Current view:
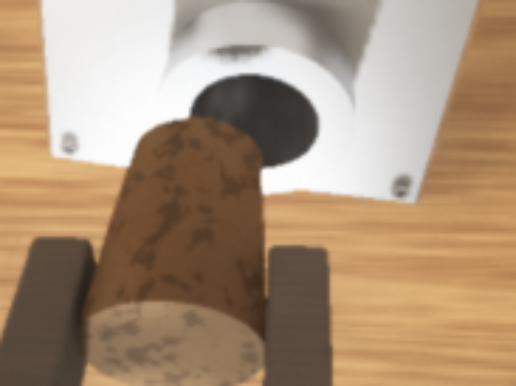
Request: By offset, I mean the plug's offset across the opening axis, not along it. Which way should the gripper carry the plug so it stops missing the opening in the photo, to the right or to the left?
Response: It should carry it to the right.

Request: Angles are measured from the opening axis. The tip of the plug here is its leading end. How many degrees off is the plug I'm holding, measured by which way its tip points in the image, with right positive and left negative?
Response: -3°

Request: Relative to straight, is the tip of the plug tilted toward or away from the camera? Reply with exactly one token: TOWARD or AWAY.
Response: TOWARD
